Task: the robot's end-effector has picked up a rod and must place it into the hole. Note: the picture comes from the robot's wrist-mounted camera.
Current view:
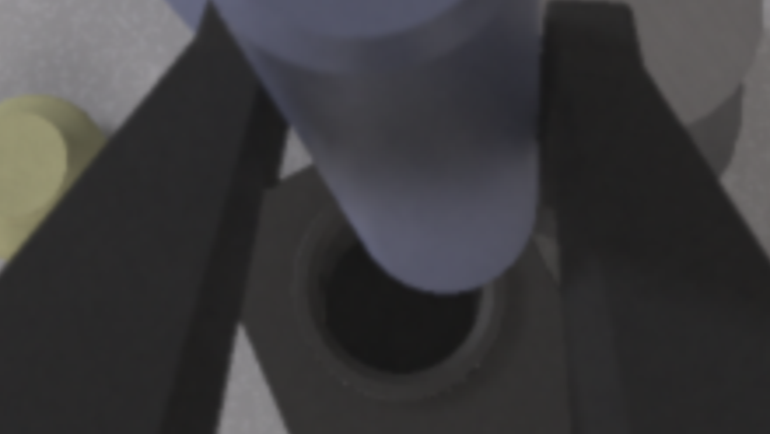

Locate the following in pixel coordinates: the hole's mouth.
(400, 284)
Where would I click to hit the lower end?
(445, 199)
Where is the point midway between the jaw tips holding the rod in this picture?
(417, 51)
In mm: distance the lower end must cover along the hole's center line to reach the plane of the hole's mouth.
Hard to tell from nearly end-on: about 59 to 88 mm. A side view would settle it.
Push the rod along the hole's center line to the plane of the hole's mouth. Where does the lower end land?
(432, 271)
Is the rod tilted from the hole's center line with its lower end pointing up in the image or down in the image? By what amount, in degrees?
0°
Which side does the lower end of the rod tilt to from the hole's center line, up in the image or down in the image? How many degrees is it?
0°
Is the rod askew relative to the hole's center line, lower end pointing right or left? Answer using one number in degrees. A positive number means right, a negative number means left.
+5
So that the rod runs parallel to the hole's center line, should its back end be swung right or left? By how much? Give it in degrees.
5° right
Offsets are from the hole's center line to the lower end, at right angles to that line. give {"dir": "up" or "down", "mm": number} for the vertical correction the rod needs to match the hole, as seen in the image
{"dir": "down", "mm": 2}
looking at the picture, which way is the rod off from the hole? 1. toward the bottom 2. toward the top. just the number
2
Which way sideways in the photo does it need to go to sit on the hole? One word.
left
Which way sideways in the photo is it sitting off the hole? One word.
right
